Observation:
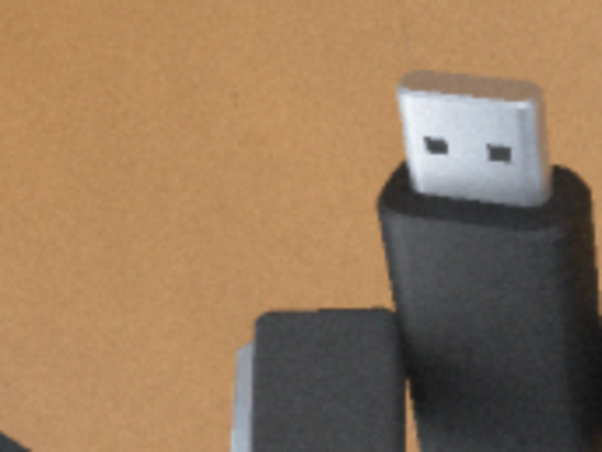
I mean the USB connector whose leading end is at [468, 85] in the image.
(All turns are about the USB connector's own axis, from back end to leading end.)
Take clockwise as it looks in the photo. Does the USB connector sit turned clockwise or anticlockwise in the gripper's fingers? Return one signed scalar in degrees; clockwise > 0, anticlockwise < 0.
20

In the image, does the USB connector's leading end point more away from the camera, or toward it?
toward
